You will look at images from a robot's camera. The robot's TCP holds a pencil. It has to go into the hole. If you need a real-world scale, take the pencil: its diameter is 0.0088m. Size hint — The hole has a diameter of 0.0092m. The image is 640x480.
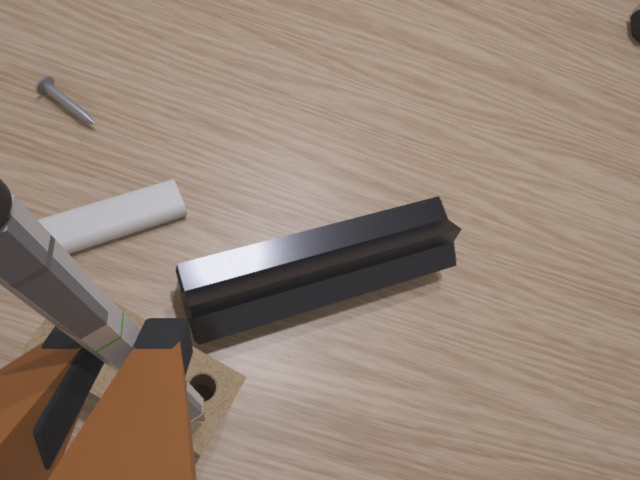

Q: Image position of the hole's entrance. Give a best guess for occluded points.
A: [202, 387]
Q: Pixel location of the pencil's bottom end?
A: [203, 419]
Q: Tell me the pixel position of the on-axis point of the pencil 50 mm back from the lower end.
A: [164, 384]
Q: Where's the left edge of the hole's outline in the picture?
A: [188, 387]
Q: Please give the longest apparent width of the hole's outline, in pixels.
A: 29 px
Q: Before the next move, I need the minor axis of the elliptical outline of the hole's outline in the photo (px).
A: 27 px
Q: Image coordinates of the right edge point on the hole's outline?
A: [216, 387]
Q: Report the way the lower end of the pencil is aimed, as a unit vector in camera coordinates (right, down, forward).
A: [0.00, 0.46, 0.89]
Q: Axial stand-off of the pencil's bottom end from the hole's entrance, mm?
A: Hard to tell when looking along the axis: probably 0 to 20 mm. A look from the side would help.
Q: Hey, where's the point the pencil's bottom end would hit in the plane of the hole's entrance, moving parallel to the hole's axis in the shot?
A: [203, 420]
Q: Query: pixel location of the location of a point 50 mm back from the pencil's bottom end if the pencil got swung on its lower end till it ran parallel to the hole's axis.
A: [206, 409]
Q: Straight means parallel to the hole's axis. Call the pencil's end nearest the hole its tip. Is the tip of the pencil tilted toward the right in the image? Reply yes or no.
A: yes
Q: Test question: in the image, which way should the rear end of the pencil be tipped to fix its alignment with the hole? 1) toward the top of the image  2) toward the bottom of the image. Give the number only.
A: 2
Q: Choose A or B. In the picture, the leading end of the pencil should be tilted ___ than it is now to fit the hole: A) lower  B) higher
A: B
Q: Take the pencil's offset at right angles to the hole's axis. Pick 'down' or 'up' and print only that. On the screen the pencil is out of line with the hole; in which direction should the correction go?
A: up
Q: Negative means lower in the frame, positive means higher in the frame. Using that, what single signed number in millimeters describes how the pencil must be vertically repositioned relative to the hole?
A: +10.6 mm
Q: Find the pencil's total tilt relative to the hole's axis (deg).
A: 13.6°
